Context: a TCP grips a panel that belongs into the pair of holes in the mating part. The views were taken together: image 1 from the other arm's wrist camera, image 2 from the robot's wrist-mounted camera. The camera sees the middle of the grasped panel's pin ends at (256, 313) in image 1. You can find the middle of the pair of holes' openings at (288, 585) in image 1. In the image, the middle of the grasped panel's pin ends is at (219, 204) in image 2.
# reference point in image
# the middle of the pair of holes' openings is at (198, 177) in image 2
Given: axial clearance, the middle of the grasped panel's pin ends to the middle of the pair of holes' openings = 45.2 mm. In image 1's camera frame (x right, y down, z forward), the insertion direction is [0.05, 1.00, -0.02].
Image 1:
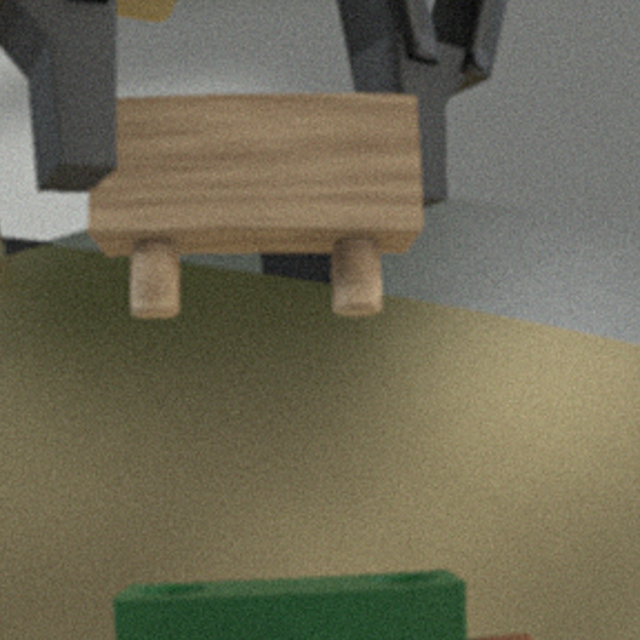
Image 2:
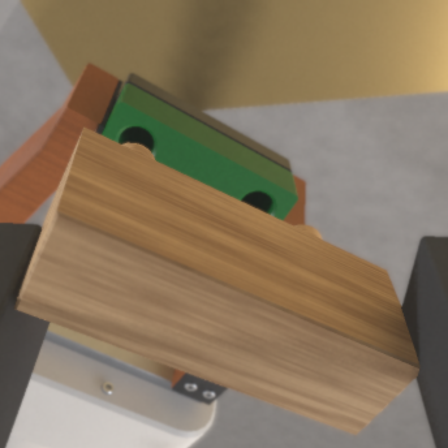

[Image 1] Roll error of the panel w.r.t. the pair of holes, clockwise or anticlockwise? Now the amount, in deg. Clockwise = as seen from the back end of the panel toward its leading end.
Anticlockwise, 1.3°
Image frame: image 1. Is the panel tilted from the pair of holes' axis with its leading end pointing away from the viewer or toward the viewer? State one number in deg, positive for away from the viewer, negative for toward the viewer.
+0.9
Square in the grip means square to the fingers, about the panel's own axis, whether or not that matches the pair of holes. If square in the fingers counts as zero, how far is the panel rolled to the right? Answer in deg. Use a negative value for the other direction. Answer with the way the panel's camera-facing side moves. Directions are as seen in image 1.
-27.6
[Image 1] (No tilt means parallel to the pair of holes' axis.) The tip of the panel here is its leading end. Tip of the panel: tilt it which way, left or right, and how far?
2.1° to the right
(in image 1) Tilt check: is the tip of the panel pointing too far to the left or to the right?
left
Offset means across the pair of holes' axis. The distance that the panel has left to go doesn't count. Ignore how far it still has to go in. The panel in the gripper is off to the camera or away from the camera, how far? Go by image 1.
Away from the camera, 16.5 mm.
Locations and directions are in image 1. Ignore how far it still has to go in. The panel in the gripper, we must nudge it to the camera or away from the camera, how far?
To the camera, 16.5 mm.
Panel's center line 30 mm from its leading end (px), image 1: (255, 152)
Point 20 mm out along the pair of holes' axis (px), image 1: (282, 455)
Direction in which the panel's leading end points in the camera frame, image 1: [0.01, 1.00, -0.01]
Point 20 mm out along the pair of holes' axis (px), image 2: (196, 214)
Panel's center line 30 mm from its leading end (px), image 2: (226, 303)
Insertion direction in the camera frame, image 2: [0.02, -0.61, 0.79]
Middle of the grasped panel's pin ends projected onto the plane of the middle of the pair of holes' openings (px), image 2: (218, 116)
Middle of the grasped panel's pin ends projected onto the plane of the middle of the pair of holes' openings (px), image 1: (268, 572)
